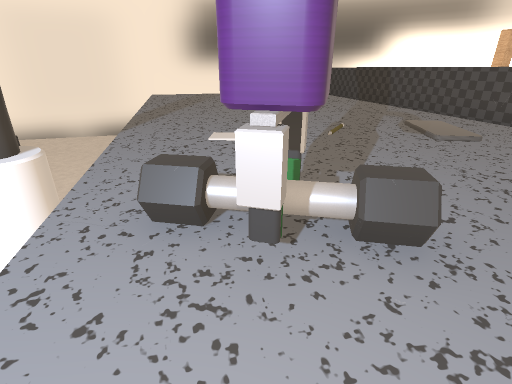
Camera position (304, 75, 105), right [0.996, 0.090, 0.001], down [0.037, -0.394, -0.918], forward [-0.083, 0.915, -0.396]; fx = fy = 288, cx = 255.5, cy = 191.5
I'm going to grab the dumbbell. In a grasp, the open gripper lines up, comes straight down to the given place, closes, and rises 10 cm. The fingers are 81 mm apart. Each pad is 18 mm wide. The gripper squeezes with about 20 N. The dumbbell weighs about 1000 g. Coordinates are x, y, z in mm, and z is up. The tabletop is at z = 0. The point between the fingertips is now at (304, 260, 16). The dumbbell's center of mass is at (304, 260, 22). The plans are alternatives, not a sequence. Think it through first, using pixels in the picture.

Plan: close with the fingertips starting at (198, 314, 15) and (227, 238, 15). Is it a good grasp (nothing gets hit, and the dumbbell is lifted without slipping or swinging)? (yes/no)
Open fingertips: (164, 175) and (162, 215)
Their height above the table: 15 mm
Way in: a finger hits the dumbbell at (174, 203).
Answer: no

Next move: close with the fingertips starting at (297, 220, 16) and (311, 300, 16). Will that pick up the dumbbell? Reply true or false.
Open fingertips: (266, 234) and (288, 184)
Their height above the table: 16 mm
Way in: clear.
The fingers overlap it by 19 mm from their tips.
Width at the pads: 25 mm
Once gripped, the pads press on it about 5° from head-on.
Weight: about 1000 g
Center of mass: (279, 196), 0 mm horizontally from the middle of where it's gripped
The pads can hold that.
Answer: true

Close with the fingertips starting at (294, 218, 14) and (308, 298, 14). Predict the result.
Open fingertips: (261, 238) and (284, 187)
Their height above the table: 14 mm
Way in: clear.
The fingers overlap it by 20 mm from their tips.
Width at the pads: 24 mm
Once gripped, the pads press on it head-on.
Weight: about 1000 g
Center of mass: (279, 196), 2 mm horizontally from the middle of where it's gripped
The pads can hold that.
Answer: It's held firmly, and lifts cleanly.
